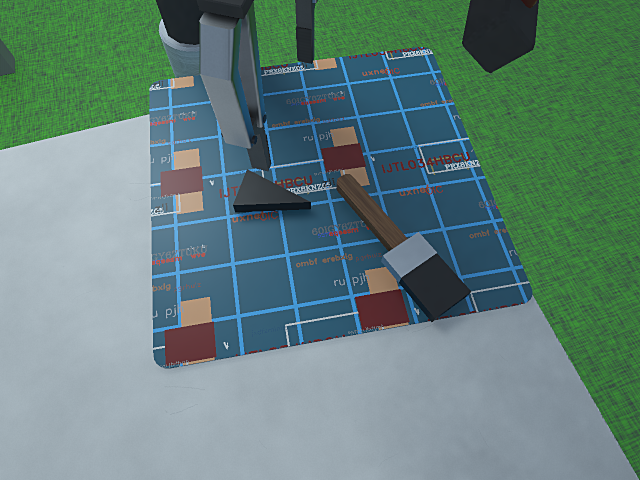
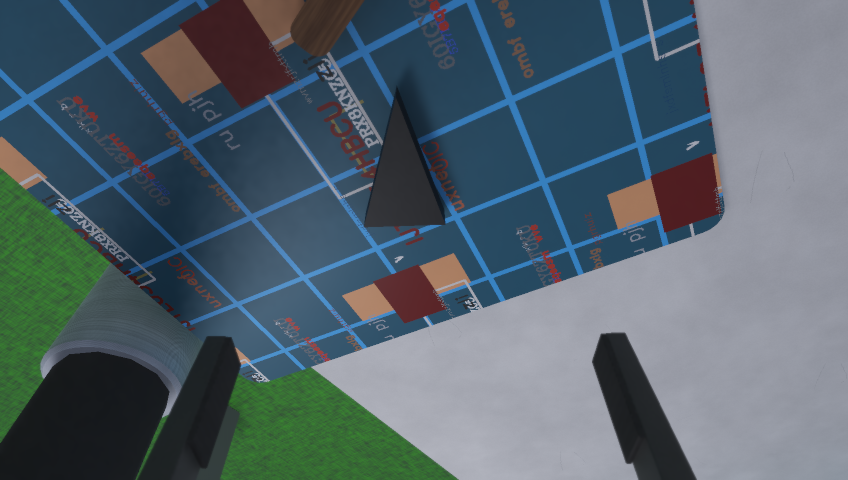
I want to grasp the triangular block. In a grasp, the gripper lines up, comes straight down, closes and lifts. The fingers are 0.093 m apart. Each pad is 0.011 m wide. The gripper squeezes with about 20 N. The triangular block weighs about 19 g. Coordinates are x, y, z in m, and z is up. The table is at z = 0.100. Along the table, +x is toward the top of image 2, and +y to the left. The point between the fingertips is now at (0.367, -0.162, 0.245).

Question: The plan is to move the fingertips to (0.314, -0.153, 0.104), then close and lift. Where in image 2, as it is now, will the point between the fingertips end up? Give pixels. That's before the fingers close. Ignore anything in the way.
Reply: (399, 209)

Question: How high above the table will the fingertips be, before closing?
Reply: 0.004 m

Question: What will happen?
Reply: It's held firmly, and lifts cleanly.

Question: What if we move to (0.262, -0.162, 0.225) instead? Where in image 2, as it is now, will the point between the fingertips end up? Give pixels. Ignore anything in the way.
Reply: (419, 476)

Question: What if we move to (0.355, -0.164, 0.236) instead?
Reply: (424, 352)

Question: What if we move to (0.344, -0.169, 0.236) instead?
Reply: (440, 376)

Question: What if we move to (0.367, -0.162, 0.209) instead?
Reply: (416, 258)
